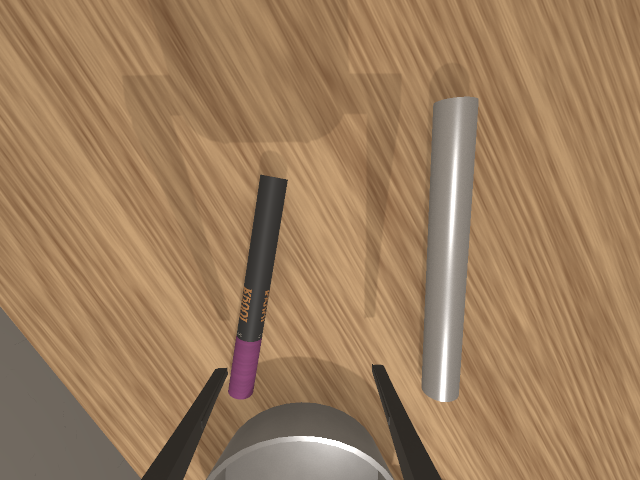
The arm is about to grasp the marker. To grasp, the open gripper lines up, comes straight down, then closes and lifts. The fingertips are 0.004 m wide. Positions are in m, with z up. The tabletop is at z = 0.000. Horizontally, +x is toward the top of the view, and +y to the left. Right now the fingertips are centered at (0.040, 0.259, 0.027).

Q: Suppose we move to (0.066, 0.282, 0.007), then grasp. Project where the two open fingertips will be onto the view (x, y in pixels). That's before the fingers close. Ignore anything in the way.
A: (197, 314) and (330, 311)

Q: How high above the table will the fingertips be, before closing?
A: 0.007 m

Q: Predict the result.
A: It's held firmly, and lifts cleanly.
